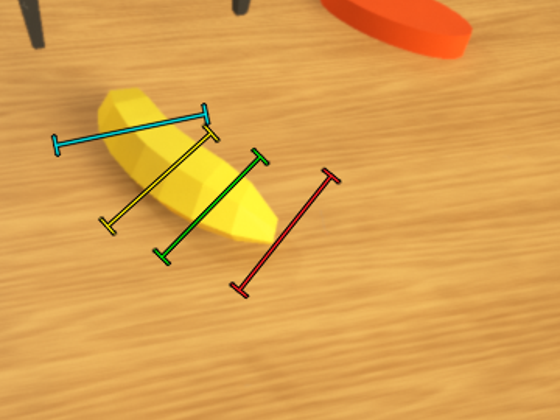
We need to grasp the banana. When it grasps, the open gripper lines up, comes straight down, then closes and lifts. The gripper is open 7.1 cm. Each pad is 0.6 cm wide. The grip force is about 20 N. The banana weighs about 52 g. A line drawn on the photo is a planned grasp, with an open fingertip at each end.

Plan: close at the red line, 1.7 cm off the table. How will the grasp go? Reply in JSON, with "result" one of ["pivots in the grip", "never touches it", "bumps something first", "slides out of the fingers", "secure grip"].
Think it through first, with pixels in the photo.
Open fingertips: (239, 290) and (331, 175)
Way in: clear.
Between the pads: nothing. They close 1.1 cm to the side of it.
Answer: {"result": "never touches it"}
